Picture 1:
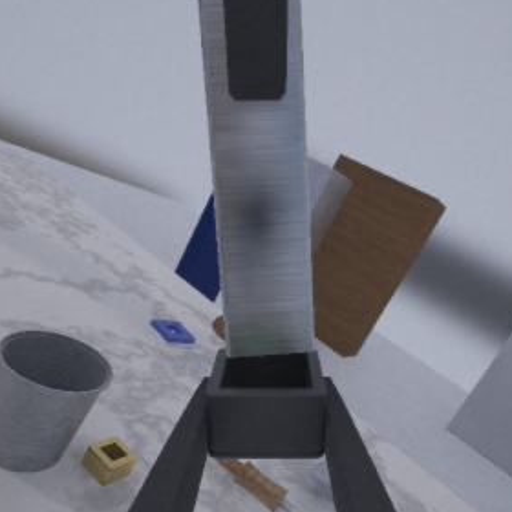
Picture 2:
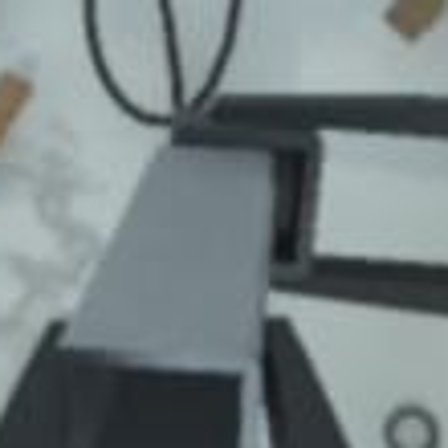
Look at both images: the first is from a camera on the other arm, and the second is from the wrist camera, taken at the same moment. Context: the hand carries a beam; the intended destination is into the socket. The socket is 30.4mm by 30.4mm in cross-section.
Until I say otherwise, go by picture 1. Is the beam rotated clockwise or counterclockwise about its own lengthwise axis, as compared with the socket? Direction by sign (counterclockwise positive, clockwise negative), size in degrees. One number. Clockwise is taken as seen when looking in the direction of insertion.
3
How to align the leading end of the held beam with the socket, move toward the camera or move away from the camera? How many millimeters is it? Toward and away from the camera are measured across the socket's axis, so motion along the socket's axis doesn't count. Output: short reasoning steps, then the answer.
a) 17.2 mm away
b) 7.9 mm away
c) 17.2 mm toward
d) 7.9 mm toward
Picture 1: tip at (269,342), socket at (266,368)
Picture 2: tip at (212,206), socket at (242,203)
Let g be the gap along the axis, d the offset away from picture 1's camera, and s the offset to the right in picture 1
s ≈ 0.9 mm
In picture 1 it looks 9.4 mm out along the axis: 0.91 g + 0.42 d = 9.4
In picture 2 it looks -7.3 mm across the axis (right is positive): -0.96 d + 0.27 s = -7.3
Solving: g = 6.7 mm, d = 7.9 mm
So: d
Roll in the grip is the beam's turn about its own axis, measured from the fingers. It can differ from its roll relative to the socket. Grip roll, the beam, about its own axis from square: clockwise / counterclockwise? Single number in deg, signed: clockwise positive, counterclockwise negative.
2
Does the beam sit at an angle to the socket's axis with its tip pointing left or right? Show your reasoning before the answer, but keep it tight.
Tip at (269,342)
50 mm back along its center line: (260,202)
If it were straight, that would be at (268,202)
The difference has a component of 8.0 px left
At about 2.96 px/mm, that's 8.0 / 2.96 = 2.7 mm
Its tail end leans asin(2.7 / 50) = 3° that way, so its tip points right
So: right
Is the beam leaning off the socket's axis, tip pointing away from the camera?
no
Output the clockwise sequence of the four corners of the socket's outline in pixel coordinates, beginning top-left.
(228,351), (306,351), (313,388), (219,388)
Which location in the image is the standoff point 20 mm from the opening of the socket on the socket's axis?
(266,314)
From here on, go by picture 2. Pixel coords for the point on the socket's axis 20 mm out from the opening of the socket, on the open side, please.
(247,227)
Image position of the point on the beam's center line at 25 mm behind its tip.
(203,242)
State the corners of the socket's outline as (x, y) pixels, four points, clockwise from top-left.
(186,141), (307,149), (295,264), (178,256)
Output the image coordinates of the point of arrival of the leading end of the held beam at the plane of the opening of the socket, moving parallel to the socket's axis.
(211,198)
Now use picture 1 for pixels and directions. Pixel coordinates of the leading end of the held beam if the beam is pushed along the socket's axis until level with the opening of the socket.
(269,359)
